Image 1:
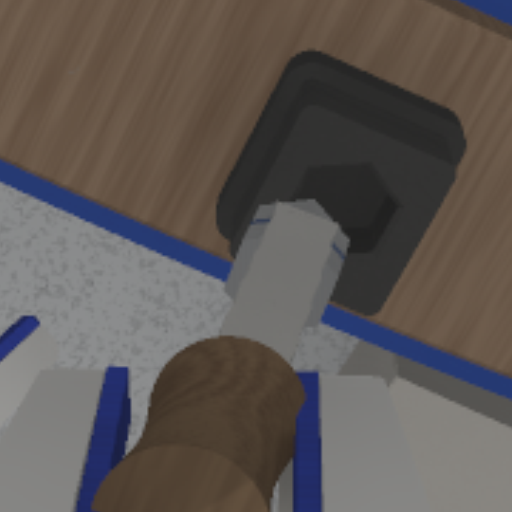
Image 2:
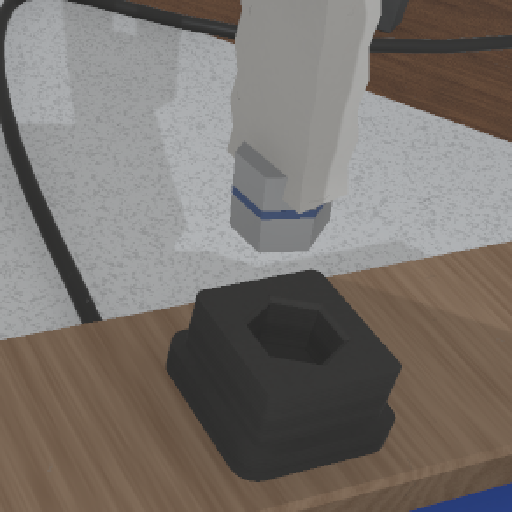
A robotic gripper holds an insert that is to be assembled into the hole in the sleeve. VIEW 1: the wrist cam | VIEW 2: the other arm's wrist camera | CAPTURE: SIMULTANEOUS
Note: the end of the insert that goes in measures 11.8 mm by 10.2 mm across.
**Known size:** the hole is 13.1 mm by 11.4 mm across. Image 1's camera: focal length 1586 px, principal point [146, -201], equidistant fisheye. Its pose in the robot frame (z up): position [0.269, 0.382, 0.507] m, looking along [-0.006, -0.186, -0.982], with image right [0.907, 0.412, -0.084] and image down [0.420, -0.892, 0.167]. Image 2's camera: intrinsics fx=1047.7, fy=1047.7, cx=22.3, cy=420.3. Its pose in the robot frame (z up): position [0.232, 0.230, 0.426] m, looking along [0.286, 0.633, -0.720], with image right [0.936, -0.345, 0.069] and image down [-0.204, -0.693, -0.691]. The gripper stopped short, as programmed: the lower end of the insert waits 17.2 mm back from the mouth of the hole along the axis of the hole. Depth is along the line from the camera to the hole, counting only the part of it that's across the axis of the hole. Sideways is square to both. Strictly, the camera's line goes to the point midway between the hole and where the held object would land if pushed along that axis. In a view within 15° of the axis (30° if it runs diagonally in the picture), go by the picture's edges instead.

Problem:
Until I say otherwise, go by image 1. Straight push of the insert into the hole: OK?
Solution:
Not yet. Swing the insert's back end 8 degrees right and 5 degrees farther from the camera, pivoting on its tip. Roll it 6 degrees clockwise, as seen from its back end. Move the insert 5.4 mm right and 4.5 mm farther from the camera. Then push it straight in.

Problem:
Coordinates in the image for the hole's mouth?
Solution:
[342, 213]

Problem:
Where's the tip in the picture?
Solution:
[295, 244]

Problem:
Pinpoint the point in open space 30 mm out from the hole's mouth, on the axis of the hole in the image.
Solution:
[351, 336]

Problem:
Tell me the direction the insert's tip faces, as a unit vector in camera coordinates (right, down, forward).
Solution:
[0.23, -0.09, 0.97]

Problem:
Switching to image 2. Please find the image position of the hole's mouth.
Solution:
[296, 329]

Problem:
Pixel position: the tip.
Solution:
[278, 226]

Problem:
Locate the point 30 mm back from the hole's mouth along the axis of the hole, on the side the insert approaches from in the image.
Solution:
[364, 130]

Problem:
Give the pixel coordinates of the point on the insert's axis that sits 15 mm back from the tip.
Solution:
[292, 118]

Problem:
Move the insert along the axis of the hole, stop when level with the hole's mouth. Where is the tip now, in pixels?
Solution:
[247, 332]

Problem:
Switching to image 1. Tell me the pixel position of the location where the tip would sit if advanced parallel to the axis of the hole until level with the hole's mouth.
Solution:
[295, 181]

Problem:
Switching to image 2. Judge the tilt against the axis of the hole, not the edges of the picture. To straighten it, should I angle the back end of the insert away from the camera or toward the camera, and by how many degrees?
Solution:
Away from the camera, 6 degrees

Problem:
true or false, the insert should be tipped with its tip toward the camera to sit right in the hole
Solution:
true
